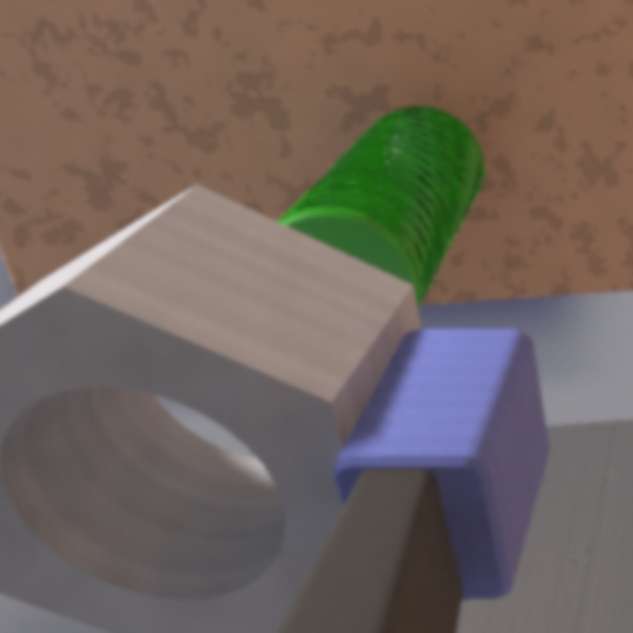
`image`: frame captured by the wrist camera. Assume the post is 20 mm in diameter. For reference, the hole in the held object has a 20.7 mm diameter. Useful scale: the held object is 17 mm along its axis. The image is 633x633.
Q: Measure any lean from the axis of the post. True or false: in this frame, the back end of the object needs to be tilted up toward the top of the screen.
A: True
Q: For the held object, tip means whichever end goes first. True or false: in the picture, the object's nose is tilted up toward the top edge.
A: True
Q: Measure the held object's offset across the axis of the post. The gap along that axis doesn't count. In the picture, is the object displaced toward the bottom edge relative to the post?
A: No
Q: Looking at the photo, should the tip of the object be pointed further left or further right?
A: It should be pointed further left.
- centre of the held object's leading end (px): [254, 371]
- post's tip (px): [335, 285]
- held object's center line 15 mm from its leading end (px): [160, 482]
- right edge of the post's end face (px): [412, 282]
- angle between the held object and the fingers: 3 deg
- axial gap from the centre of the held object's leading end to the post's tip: 31.1 mm
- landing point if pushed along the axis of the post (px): [353, 241]
